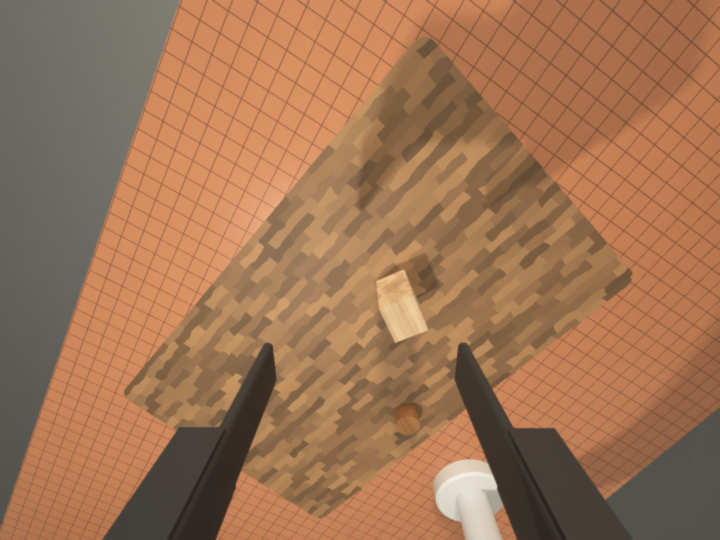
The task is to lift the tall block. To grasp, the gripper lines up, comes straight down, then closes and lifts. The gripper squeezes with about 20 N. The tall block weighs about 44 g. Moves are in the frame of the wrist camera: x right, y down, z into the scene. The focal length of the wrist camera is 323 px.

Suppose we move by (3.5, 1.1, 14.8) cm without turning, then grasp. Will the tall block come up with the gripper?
No.
